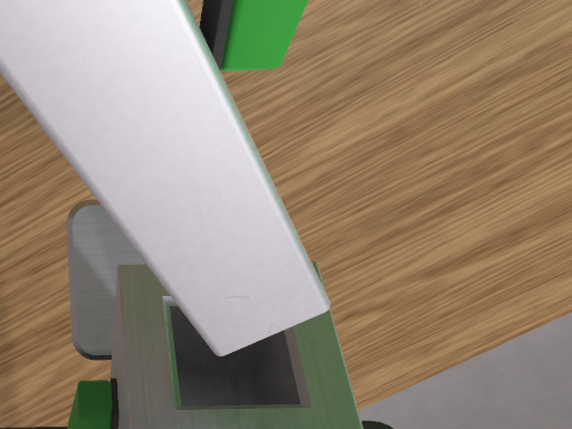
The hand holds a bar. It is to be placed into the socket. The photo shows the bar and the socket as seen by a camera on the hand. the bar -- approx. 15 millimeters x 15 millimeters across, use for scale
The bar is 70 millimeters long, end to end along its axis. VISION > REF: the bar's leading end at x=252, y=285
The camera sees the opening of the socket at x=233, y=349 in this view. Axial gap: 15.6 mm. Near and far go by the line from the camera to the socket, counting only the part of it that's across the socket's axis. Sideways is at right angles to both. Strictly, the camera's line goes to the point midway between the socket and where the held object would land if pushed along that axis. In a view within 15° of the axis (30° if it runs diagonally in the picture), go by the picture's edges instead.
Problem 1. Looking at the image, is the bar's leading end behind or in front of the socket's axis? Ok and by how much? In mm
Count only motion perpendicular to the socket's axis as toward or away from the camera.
0.1 mm in front

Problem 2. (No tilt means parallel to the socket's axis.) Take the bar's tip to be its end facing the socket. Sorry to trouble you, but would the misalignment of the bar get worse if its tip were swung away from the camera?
Yes

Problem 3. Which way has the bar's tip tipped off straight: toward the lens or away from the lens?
Away from the lens, by 12.3°.

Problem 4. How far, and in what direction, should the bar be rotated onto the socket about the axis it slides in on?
10.2 degrees clockwise

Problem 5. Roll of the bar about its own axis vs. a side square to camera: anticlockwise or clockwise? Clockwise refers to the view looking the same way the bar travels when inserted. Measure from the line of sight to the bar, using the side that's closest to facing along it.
Clockwise

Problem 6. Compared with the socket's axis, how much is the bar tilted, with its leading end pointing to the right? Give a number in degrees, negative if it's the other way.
23.9

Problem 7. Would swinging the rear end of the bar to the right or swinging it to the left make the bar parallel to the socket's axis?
Right

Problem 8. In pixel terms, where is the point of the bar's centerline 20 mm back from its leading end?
x=197, y=194

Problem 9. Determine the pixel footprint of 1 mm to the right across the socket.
7.4

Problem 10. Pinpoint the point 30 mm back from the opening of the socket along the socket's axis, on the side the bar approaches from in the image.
x=273, y=209

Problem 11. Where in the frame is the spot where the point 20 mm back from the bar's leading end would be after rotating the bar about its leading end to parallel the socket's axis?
x=284, y=175

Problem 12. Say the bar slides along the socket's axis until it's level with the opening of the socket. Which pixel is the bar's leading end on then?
x=233, y=349
